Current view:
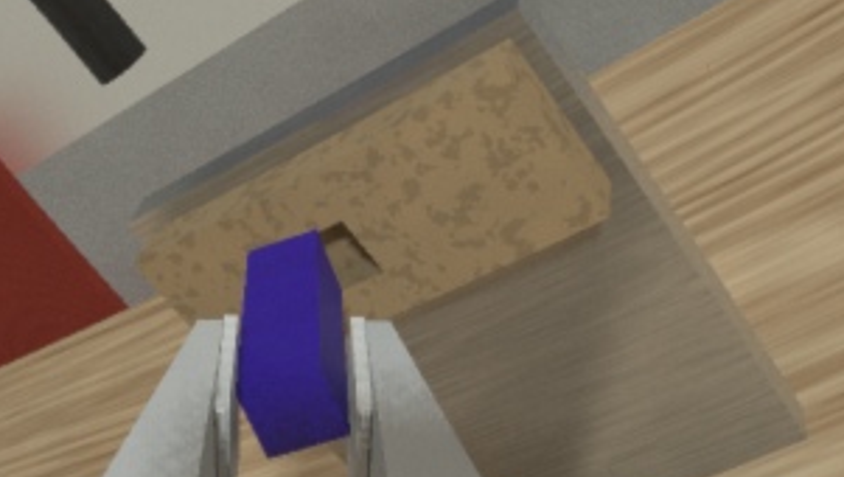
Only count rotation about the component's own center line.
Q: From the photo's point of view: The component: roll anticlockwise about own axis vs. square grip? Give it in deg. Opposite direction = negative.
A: 21

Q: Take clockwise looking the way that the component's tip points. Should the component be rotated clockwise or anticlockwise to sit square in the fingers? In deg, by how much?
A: Clockwise, 21°

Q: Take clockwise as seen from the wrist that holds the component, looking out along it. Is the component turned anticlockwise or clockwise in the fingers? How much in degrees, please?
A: Anticlockwise, 21°

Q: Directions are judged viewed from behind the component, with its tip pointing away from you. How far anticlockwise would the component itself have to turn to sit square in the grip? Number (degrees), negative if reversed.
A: -21
